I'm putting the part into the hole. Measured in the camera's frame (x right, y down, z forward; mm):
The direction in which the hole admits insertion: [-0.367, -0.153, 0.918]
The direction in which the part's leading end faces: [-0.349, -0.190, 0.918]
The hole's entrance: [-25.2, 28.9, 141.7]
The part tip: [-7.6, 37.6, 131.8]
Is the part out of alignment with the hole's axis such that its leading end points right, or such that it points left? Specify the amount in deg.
1° right

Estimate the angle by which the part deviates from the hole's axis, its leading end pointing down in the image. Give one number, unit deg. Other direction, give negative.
-2

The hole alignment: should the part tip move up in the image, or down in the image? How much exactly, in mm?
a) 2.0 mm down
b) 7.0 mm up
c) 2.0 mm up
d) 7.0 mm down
b

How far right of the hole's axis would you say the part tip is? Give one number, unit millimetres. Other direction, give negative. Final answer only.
+12.2
